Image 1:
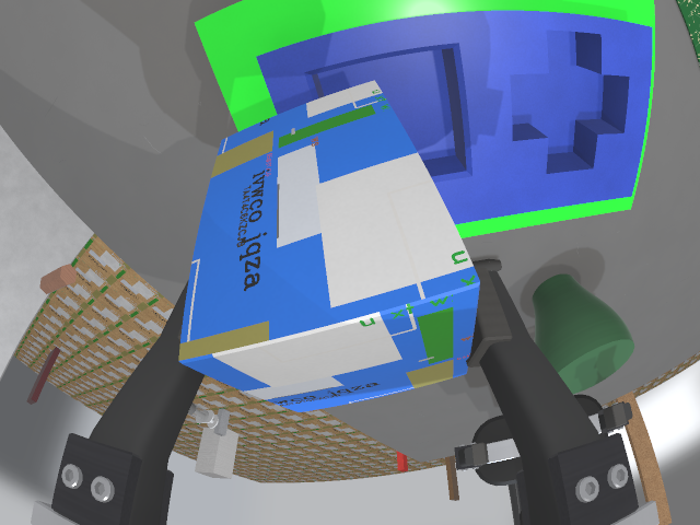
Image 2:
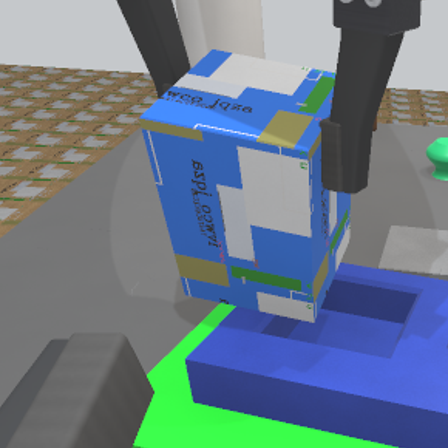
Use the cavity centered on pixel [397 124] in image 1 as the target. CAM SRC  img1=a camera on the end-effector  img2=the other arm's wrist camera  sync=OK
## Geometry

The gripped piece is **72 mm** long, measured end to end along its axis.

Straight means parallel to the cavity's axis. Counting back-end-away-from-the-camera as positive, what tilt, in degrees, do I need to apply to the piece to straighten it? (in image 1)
-12.1 degrees
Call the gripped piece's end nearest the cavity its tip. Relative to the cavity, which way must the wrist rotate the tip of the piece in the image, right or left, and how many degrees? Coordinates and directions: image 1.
Right, 7.2 degrees
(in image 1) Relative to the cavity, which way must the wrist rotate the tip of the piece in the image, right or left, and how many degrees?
Right, 7.2 degrees
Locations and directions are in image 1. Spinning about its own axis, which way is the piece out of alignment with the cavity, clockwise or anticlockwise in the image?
It's out anticlockwise.
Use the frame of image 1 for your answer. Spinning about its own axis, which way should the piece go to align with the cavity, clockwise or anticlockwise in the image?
It should go clockwise.
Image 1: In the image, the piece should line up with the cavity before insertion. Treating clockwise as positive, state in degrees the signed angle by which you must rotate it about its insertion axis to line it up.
+3.8°
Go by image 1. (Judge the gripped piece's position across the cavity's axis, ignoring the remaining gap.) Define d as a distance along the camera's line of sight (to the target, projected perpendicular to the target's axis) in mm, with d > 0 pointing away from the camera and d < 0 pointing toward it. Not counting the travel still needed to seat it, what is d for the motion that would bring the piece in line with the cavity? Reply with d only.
-8
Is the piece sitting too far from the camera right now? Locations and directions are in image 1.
Yes
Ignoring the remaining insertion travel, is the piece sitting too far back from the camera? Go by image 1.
Yes.
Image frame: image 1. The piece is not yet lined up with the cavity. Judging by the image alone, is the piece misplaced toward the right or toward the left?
Toward the left
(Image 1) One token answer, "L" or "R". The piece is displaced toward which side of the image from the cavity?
L
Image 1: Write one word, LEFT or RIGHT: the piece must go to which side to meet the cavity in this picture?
RIGHT
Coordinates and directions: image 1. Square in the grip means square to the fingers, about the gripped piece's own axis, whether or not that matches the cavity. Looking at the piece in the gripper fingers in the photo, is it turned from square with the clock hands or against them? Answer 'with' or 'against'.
against
